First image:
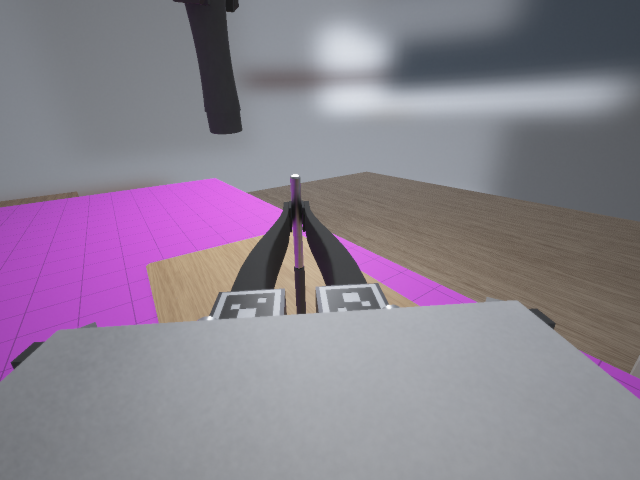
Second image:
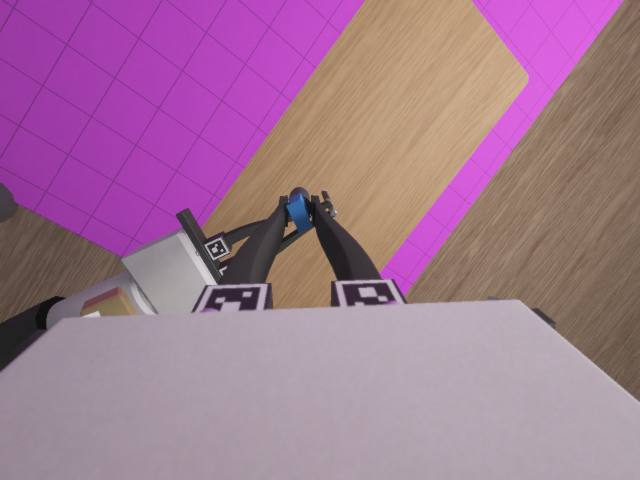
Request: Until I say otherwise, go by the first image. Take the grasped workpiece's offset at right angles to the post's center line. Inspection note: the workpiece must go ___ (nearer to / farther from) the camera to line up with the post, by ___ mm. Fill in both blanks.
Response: Farther from, 15 mm
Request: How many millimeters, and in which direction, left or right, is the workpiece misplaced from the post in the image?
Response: 30 mm, left
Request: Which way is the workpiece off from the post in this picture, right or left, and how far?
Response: Left, 30 mm
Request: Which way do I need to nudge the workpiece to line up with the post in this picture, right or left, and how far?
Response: Right, 30 mm
